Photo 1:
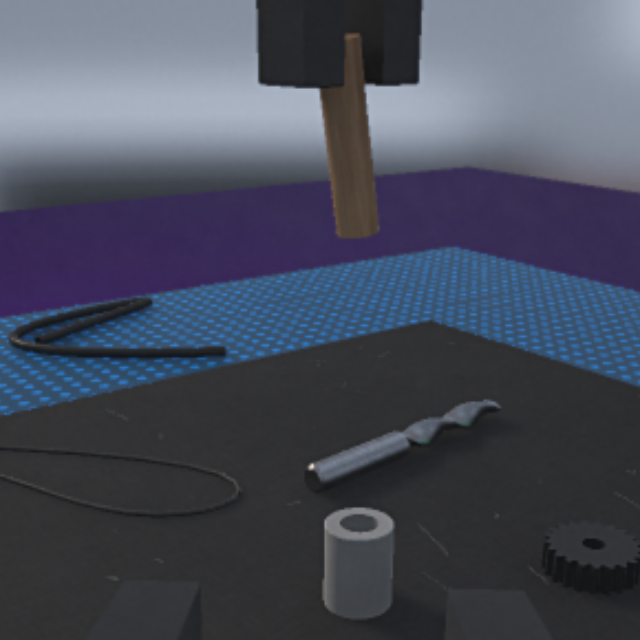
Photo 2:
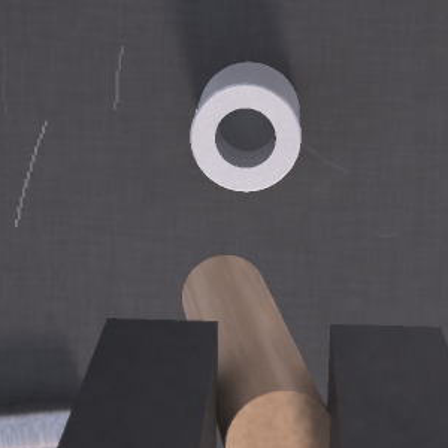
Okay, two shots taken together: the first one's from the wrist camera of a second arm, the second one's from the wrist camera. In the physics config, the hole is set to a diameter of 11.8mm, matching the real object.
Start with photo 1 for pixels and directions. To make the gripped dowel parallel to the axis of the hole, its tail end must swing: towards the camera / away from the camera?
away

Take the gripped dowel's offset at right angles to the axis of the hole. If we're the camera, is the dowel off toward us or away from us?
away from us

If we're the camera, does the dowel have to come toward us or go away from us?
toward us

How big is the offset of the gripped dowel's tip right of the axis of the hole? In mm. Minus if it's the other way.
-2.2

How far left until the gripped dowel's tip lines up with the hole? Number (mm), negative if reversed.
-2.2

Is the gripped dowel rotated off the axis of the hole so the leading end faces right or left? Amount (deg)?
right, 7.5°

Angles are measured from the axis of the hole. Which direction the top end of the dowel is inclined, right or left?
It is inclined to the left.
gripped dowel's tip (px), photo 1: (358, 232)
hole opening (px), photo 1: (359, 523)
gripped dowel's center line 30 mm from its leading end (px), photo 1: (344, 111)
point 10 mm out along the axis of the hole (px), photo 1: (360, 493)
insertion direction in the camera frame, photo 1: [-0.01, 0.89, 0.45]
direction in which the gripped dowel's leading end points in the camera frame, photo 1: [0.13, 0.83, 0.54]
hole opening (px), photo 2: (245, 138)
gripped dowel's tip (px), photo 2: (224, 295)
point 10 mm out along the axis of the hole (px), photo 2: (243, 149)
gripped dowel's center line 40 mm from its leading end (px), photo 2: (271, 416)
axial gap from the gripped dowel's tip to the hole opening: 85.7 mm
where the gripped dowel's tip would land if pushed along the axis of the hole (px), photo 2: (243, 157)
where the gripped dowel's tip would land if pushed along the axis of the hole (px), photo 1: (352, 518)

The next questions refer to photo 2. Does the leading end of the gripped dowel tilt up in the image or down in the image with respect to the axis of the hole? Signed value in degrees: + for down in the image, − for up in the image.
-0.5
